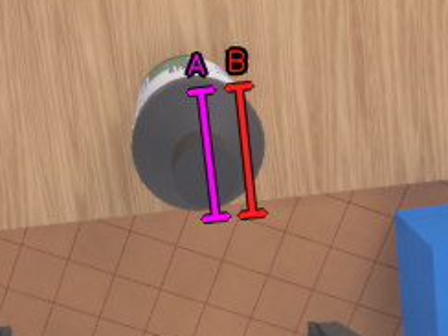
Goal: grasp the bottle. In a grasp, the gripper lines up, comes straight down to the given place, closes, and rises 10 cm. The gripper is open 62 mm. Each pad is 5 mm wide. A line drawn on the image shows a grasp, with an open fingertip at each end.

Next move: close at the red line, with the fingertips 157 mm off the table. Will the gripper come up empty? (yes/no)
yes
